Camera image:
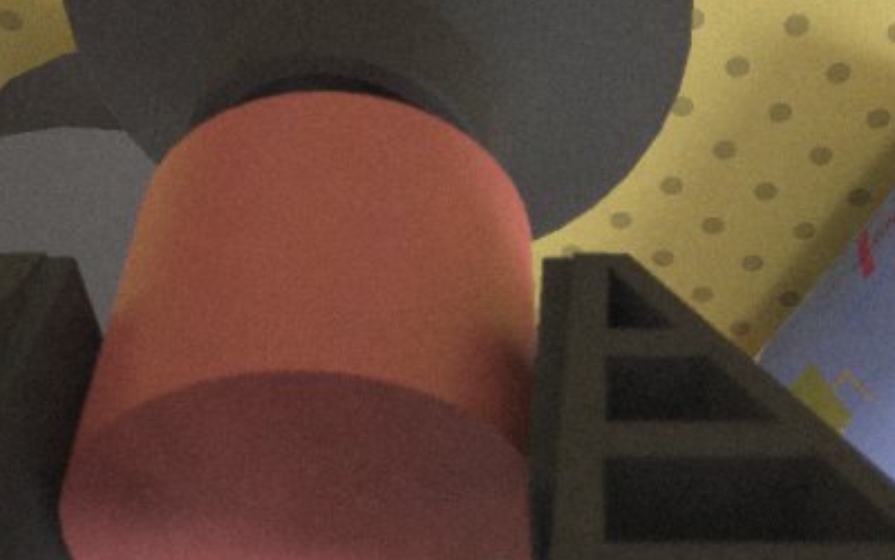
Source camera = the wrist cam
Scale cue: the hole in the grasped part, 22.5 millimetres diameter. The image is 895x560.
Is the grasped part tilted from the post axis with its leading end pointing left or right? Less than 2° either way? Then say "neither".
left

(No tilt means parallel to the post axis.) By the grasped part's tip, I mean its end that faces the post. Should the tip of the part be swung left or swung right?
It should be swung right.

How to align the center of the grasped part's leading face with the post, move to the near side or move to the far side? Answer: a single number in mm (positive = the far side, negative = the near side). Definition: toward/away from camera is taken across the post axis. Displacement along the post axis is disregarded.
-0.6

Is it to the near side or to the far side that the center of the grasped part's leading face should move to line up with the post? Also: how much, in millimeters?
near side, 0.6 mm
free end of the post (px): (338, 179)
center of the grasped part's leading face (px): (340, 248)
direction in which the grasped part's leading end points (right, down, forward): [-0.09, -0.68, 0.73]
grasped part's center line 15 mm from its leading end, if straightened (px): (300, 407)
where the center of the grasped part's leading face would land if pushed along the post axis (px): (355, 191)
